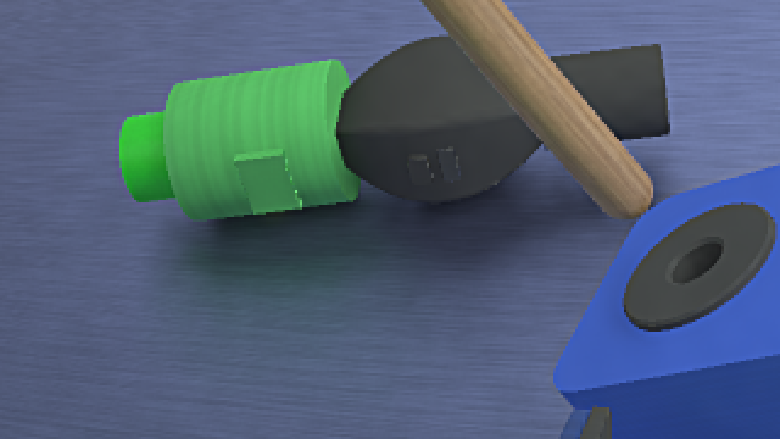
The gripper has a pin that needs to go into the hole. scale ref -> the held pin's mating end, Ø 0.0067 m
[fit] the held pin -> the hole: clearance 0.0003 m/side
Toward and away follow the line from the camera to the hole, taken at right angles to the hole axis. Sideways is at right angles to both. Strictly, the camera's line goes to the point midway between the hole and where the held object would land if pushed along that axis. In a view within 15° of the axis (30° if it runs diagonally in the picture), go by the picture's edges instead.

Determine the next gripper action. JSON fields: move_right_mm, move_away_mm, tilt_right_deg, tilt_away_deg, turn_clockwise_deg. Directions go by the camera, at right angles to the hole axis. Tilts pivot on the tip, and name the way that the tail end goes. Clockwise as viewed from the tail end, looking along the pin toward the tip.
{"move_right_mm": 1.7, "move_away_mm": -1.0, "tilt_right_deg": 4, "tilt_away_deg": 2, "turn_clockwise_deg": 0}
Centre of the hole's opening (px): [694, 260]
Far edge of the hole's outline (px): [686, 249]
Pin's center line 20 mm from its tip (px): [535, 89]
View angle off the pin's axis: 64°
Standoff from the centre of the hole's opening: 9.0 mm
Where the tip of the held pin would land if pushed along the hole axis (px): [681, 265]
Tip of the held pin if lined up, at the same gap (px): [654, 205]
